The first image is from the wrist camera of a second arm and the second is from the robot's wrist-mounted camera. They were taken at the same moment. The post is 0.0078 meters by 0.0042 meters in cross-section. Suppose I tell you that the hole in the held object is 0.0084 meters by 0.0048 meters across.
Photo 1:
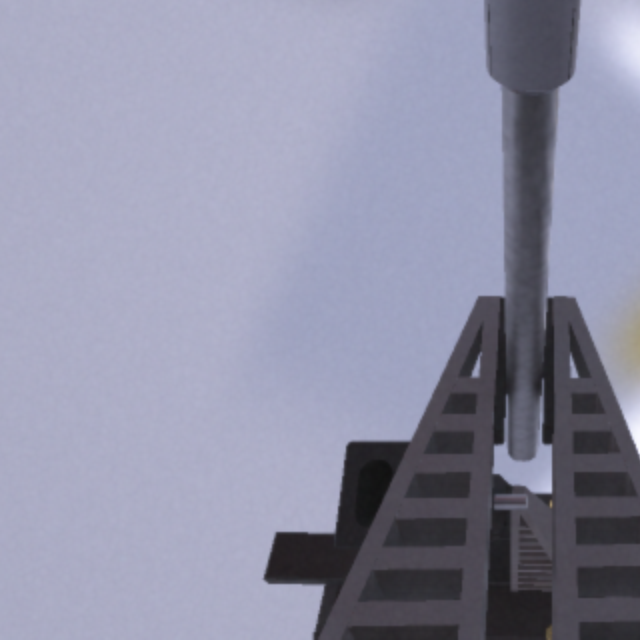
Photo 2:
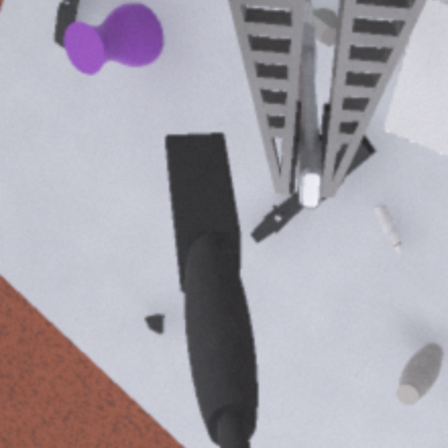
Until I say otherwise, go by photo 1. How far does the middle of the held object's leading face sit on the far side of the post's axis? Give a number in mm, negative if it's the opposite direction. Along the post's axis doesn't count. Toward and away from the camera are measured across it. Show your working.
Photo 1: leading end at [373, 493], post at [523, 434]
Photo 2: leading end at [196, 165], post at [311, 190]
Let g be the gap along the axis, d the offset away from photo 1's camera, and s the offset to the right in photo 1
s ≈ -20.9 mm
In photo 1 it looks 7.3 mm out along the axis: 0.39 g - 0.89 d - 0.23 s = 7.3
In photo 2 it looks -5.3 mm out along the axis: 0.44 g + 0.83 d + 0.36 s = -5.3
Solving: g = 5.7 mm, d = -0.3 mm
Answer: -0.3
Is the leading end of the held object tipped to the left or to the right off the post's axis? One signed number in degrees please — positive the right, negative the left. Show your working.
Leading end at [373, 493]
50 mm back along its center line: [464, 500]
If it were straight, that would be at [411, 590]
The difference has a component of 66.1 px to the right
At about 5.46 px/mm, that's 66.1 / 5.46 = 12.1 mm
Its back end leans asin(12.1 / 50) = 14° that way, so its leading end points to the left
Answer: -14
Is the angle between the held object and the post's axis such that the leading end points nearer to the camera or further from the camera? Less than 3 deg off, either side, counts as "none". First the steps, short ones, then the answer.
Leading end at [373, 493]
50 mm back along its center line: [464, 500]
If it were straight, that would be at [411, 590]
The difference has a component of 67.6 px further from the camera
At about 5.55 px/mm, that's 67.6 / 5.55 = 12.2 mm
Its back end leans asin(12.2 / 50) = 14° that way, so its leading end points nearer to the camera
Answer: Nearer
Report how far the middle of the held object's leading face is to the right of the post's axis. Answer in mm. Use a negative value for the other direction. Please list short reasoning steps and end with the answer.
Leading end at [373, 493], post at [523, 434]
Gap along the axis ≈ 5.6 mm
Pushed straight on, it lands at [367, 477]
Its miss has a component of 161.4 px to the left
Scale that way ≈ 7.72 px/mm
Offset = 161.4 / 7.72 = 20.9 mm
Answer: -20.9
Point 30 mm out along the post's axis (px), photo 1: [522, 510]
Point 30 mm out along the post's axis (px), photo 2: [316, 281]
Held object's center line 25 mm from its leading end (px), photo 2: [212, 281]
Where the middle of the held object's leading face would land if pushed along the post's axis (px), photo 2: [198, 151]
